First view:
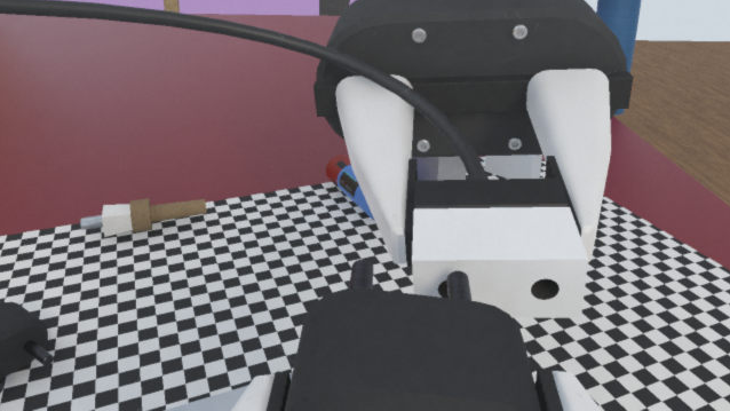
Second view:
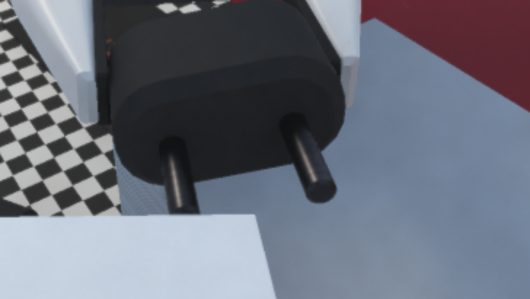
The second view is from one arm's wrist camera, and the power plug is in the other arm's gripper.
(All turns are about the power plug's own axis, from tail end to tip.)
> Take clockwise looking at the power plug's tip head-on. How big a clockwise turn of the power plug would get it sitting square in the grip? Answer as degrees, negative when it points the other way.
10
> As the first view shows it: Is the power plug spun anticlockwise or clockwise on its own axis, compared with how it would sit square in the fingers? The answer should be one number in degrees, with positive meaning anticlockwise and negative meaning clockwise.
-10
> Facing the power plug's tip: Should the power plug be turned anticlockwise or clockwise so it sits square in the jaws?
Clockwise
